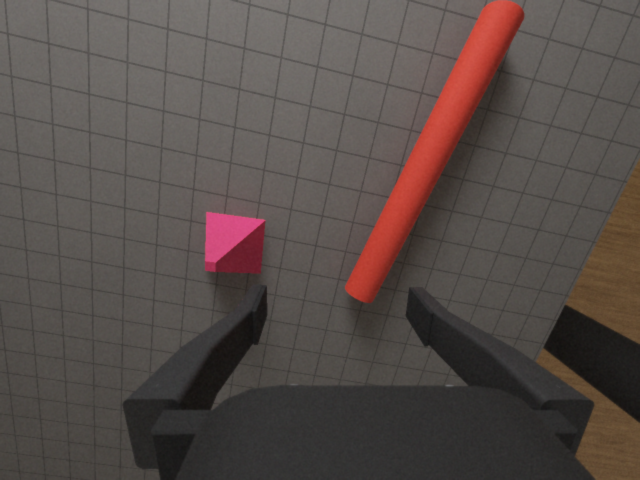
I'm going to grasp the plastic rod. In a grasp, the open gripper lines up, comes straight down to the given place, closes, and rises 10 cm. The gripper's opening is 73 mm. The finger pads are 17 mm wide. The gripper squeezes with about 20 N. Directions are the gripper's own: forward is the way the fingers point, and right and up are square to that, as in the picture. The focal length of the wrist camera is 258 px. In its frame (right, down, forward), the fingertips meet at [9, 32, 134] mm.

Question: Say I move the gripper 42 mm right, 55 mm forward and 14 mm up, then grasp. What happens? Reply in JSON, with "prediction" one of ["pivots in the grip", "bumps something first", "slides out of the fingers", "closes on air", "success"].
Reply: {"prediction": "slides out of the fingers"}
